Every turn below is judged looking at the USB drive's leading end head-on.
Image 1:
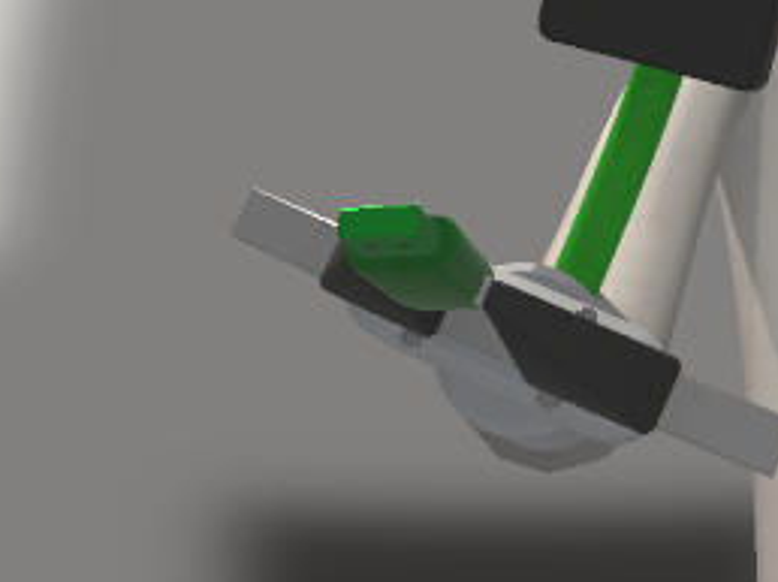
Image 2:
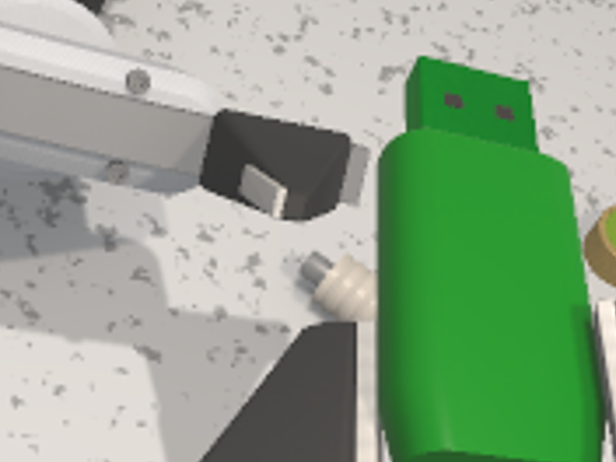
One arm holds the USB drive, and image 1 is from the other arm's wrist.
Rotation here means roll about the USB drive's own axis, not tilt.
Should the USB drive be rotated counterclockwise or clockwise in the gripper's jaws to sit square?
clockwise
